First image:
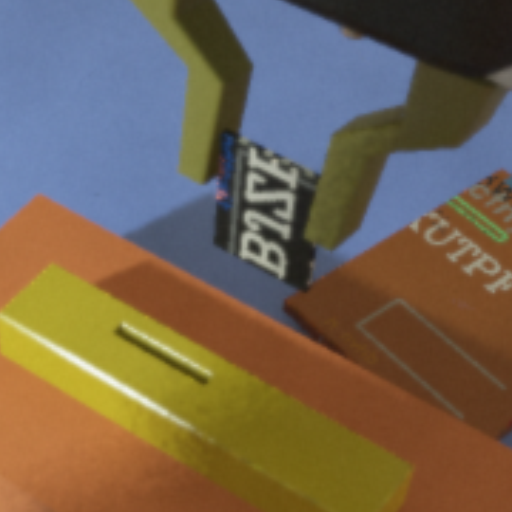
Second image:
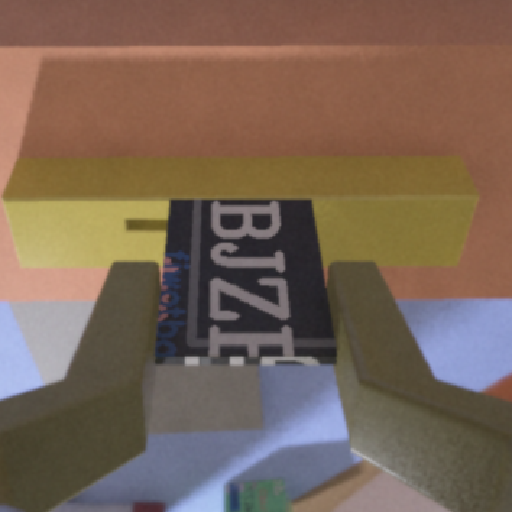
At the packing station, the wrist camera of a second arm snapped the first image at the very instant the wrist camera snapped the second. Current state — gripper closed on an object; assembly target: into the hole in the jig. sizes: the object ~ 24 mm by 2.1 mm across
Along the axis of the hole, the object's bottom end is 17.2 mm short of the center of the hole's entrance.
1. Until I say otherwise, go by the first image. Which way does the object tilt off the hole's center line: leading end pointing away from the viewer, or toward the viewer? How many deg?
0°
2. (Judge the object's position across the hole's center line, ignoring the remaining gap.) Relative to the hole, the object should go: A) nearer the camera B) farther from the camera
A
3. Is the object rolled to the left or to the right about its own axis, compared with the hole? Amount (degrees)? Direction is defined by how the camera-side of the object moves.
0°
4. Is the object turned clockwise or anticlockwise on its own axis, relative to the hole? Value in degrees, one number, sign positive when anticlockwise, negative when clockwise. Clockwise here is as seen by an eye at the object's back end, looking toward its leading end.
0
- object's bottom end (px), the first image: [261, 266]
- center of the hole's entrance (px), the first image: [162, 353]
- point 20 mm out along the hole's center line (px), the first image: [164, 293]
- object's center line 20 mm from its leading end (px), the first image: [268, 199]
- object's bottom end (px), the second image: [240, 202]
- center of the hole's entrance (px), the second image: [186, 225]
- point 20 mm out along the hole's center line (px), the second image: [181, 298]
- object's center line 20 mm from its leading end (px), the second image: [243, 292]
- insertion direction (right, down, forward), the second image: [0.00, -0.62, 0.79]
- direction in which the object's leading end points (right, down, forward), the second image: [0.00, -0.62, 0.79]
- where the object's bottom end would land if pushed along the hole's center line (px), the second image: [238, 143]
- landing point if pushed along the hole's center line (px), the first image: [255, 319]
